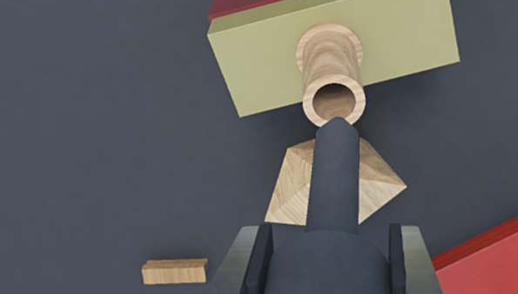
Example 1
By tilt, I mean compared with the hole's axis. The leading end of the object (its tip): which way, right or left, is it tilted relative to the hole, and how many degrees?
Right, 5.5°

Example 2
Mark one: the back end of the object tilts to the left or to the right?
left

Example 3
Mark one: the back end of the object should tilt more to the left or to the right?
right

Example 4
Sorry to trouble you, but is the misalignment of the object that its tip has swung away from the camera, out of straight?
No

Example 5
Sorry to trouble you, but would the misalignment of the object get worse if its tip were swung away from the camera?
No
